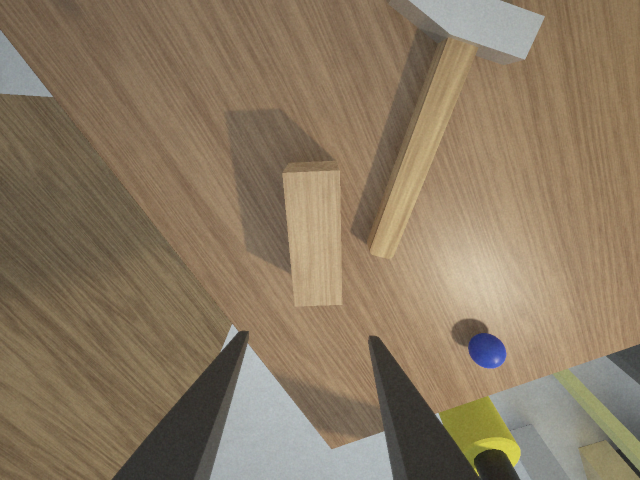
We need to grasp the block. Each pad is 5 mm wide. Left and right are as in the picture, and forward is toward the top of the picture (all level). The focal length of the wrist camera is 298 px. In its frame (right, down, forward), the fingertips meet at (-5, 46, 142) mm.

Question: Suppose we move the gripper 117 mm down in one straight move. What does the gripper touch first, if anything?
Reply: Nothing

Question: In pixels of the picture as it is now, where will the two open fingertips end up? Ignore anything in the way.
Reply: (279, 239) and (347, 242)

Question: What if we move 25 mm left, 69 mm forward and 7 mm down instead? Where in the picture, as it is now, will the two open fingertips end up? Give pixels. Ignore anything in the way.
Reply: (176, 187) and (316, 194)

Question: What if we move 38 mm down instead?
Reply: (263, 290) and (359, 294)
